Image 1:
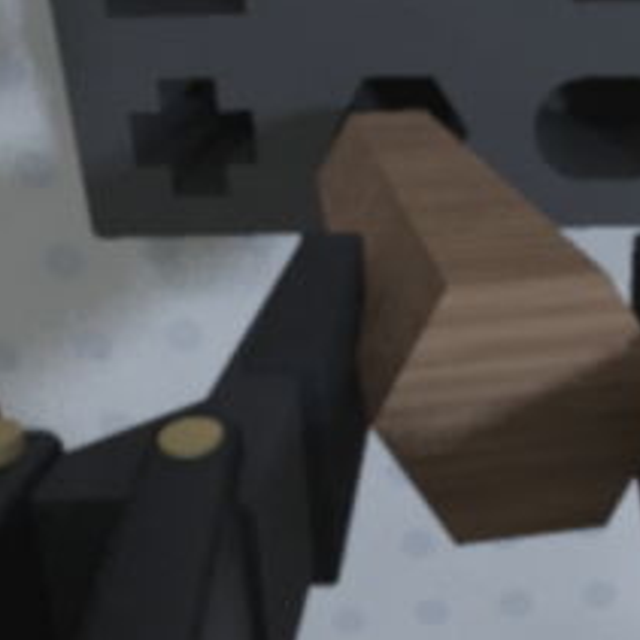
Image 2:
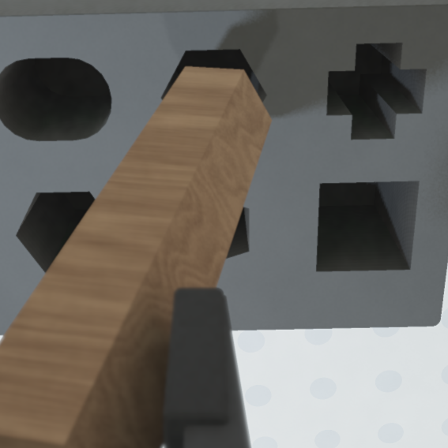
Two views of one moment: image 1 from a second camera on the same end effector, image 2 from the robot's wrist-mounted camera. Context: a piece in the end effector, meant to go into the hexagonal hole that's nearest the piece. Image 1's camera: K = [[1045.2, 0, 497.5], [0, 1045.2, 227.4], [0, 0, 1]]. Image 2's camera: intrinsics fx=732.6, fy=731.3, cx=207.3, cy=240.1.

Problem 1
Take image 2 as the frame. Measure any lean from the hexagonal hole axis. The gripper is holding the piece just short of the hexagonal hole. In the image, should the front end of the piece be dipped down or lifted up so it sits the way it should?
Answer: down
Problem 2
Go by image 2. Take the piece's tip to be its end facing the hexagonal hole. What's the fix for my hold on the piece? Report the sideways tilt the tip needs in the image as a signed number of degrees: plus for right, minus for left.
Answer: -12°
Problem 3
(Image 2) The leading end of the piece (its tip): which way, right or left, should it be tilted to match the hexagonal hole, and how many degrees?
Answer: Left, 12°
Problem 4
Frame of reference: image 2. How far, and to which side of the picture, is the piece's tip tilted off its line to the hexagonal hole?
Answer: 12° to the right
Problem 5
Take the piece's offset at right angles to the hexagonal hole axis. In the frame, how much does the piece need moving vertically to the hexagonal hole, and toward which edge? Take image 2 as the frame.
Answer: 1 mm, toward the bottom edge
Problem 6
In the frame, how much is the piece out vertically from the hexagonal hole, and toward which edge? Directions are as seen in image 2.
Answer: 1 mm, toward the top edge
